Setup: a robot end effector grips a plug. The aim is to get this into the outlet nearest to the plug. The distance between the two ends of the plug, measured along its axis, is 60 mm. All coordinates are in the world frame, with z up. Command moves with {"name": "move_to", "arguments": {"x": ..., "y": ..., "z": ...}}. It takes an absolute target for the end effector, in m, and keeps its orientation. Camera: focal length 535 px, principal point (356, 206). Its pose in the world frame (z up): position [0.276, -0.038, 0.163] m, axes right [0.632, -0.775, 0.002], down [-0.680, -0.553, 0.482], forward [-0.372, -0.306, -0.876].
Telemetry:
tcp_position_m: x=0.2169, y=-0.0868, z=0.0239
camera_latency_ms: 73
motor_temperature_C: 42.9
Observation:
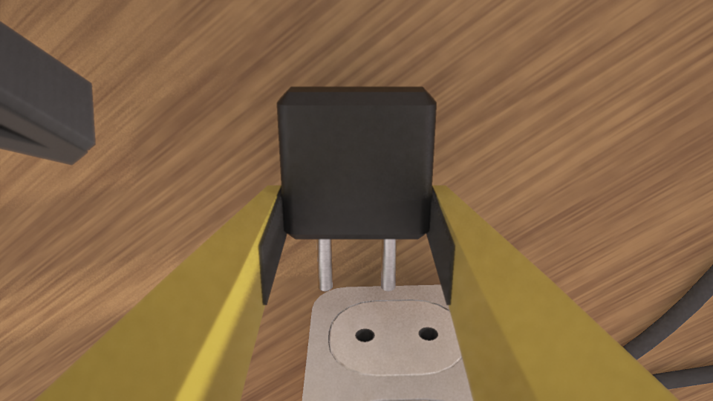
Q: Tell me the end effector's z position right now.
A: 0.0239 m
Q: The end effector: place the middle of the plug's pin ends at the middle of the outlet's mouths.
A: {"name": "move_to", "arguments": {"x": 0.2159, "y": -0.1031, "z": 0.0320}}
